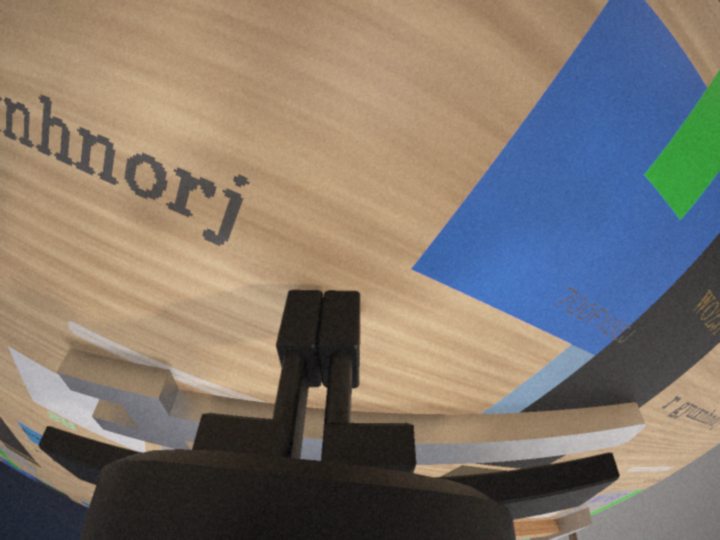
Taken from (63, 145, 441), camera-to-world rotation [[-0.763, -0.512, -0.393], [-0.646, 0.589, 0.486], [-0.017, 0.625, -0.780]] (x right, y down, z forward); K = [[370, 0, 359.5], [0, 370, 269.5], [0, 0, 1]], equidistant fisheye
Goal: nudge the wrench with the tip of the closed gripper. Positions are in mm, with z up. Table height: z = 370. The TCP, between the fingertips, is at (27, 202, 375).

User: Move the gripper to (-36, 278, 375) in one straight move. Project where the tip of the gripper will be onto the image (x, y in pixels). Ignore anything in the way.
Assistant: (340, 460)

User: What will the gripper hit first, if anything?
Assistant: The wrench
